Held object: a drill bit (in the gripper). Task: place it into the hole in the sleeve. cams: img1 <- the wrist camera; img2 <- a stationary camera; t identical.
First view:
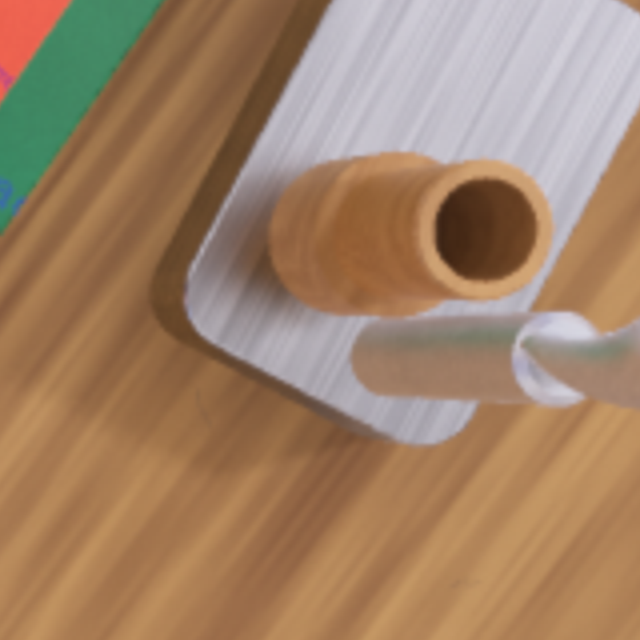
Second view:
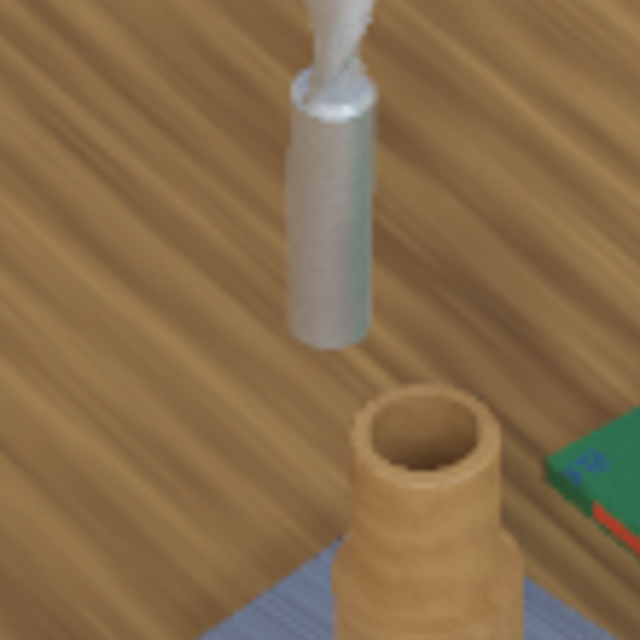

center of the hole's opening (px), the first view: [485, 230]
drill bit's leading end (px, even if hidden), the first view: [385, 357]
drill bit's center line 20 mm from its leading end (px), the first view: [498, 358]
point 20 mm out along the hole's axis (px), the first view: [610, 223]
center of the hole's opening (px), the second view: [424, 432]
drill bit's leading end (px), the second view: [329, 327]
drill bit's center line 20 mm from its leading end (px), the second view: [331, 166]
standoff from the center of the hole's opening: 1.1 mm
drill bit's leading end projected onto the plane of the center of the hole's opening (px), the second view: [329, 336]
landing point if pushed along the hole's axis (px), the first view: [380, 356]
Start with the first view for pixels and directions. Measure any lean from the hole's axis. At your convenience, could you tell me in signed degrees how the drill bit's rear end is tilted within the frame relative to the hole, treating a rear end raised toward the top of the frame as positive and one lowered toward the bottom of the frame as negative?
+2°
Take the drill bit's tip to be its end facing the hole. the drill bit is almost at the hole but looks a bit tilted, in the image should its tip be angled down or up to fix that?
its tip should be angled up.
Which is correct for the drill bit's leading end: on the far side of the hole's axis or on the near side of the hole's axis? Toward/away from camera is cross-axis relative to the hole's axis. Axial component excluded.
near side
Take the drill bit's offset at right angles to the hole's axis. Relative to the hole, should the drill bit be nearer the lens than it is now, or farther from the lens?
Farther
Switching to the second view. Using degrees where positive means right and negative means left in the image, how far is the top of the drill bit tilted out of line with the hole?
2°
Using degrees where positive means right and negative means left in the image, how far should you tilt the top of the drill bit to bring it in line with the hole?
-2°
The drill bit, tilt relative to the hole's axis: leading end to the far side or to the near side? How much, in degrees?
1 degree to the far side
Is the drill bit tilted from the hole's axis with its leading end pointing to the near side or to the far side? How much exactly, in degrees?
1 degree to the far side
